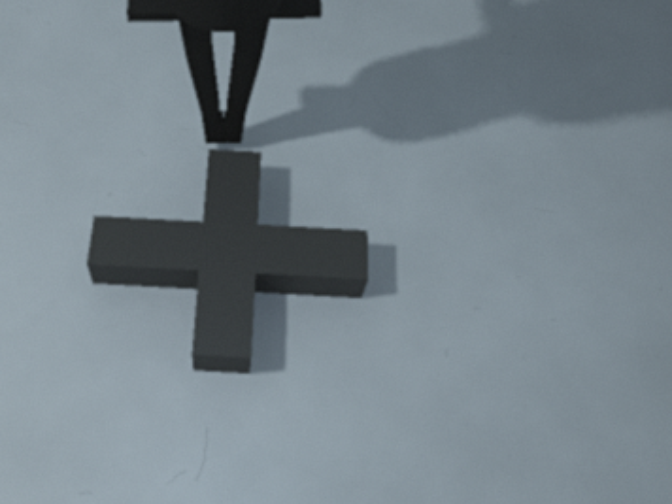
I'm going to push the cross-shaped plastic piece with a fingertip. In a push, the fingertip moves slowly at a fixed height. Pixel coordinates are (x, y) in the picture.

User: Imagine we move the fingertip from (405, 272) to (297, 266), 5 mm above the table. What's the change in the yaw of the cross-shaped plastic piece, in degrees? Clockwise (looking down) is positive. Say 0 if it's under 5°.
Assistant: 0
